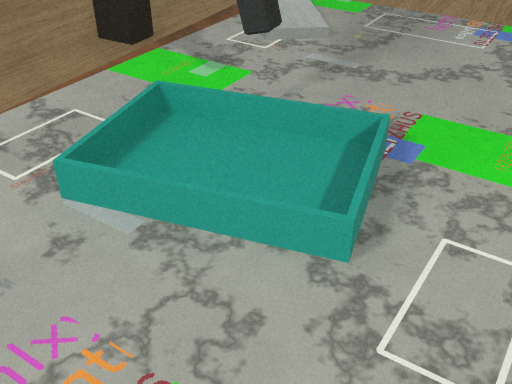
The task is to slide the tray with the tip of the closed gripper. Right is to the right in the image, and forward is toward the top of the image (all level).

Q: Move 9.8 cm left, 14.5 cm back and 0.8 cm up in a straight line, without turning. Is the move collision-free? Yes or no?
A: Yes
